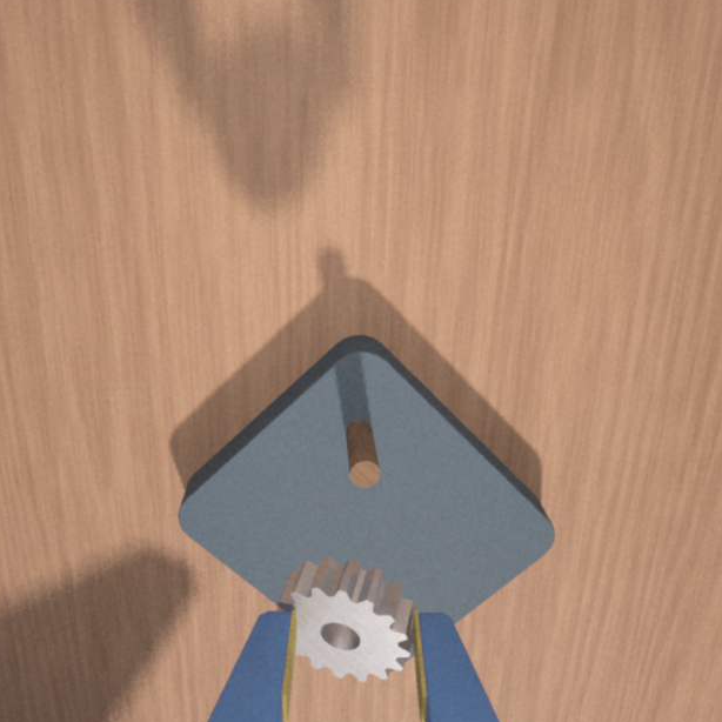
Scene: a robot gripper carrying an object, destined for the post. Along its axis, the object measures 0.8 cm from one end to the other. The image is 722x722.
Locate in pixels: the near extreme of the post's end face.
(363, 461)
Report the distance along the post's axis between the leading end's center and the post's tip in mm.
32.0 mm
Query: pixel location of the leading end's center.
(350, 604)
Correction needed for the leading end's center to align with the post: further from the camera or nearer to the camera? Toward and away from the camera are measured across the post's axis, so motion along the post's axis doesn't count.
Nearer
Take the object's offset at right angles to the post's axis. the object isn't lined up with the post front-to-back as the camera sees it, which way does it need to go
forward, toward the camera
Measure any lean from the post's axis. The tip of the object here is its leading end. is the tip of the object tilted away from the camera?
no
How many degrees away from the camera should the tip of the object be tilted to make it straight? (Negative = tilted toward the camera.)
10°
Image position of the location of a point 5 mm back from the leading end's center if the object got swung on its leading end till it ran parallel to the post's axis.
(351, 621)
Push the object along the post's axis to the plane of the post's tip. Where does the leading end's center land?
(343, 515)
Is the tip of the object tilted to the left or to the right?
The tip is tilted to the right.
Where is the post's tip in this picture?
(365, 474)
